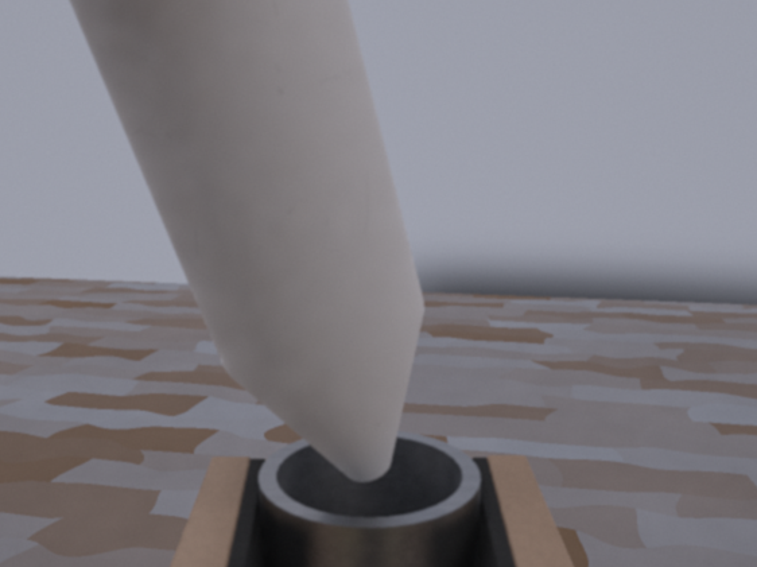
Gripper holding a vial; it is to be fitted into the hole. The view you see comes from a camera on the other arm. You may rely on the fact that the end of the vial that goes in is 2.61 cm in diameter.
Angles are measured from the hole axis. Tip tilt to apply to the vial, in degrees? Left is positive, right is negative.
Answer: +14.1°

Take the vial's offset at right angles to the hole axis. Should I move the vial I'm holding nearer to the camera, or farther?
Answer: I should move it farther.

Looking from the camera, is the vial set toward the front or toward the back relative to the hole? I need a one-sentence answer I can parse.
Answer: It is set toward the front.

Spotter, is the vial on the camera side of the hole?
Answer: Yes

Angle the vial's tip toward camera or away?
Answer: toward

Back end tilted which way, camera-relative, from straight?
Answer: Toward the camera.

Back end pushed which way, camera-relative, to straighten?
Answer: Away from the camera.
